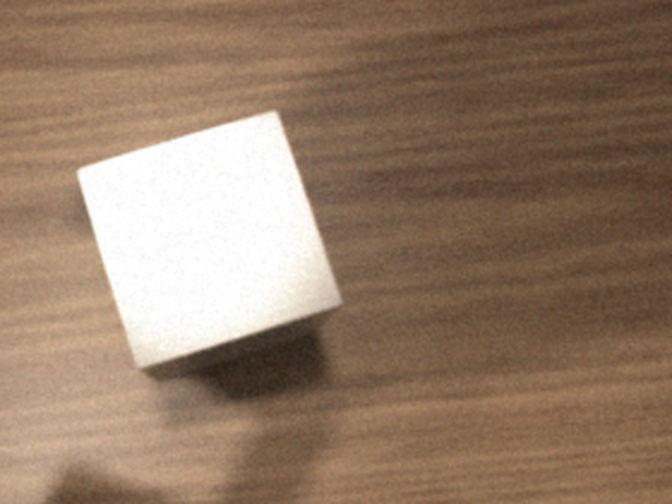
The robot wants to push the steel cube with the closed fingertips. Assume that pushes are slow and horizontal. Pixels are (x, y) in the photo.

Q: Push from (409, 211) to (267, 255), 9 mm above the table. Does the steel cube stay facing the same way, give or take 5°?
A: Yes.
